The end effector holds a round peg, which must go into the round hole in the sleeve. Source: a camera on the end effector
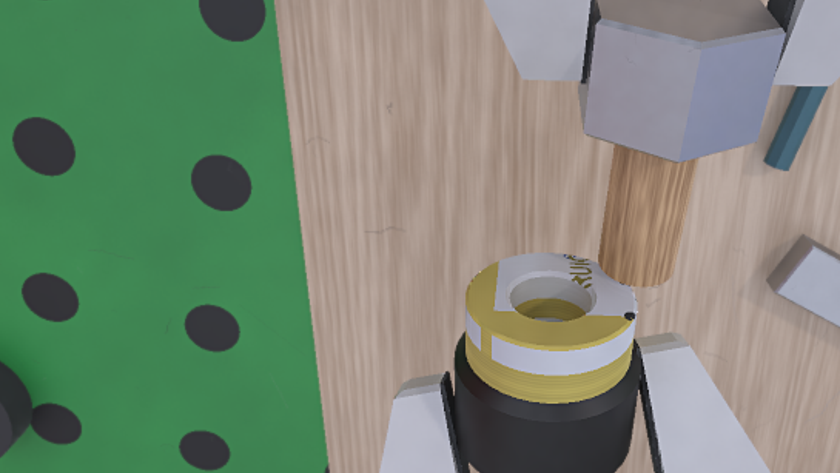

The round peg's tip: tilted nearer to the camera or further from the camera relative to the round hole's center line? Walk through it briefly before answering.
If it were straight, the round peg would be seen about 59° from end-on
It's seen about 54° from end-on
Its back end leans 59 - 54 = 5° nearer to the camera, so its tip points further from the camera
Answer: Further
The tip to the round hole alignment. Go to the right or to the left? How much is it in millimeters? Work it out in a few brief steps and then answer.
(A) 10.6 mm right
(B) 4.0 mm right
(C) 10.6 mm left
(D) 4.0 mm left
Tip at (635,262), round hole at (551,295)
Gap along the axis ≈ 0.7 mm
Pushed straight in, it lands at (635,267)
Its miss has a component of 81.3 px to the right
Scale that way ≈ 7.67 px/mm
Offset = 81.3 / 7.67 = 10.6 mm
Answer: C
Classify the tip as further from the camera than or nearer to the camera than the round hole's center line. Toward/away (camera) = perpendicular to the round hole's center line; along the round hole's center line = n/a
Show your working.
Tip at (635,262), round hole at (551,295)
Gap along the axis ≈ 0.7 mm
Pushed straight in, it lands at (635,267)
Its miss has a component of 35.9 px further from the camera
Scale that way ≈ 4.09 px/mm
Offset = 35.9 / 4.09 = 8.8 mm
Answer: Further
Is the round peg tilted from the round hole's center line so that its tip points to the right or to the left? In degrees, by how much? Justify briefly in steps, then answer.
Tip at (635,262)
30 mm back along its center line: (674,49)
If it were straight, that would be at (663,41)
The difference has a component of 10.6 px to the right
At about 8.95 px/mm, that's 10.6 / 8.95 = 1.2 mm
Its back end leans asin(1.2 / 30) = 2° that way, so its tip points to the left
Answer: Left, 2°
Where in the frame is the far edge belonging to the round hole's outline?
(554,273)
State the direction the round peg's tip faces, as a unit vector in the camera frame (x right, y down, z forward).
[-0.05, 0.81, 0.58]
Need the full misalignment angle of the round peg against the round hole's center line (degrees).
6°
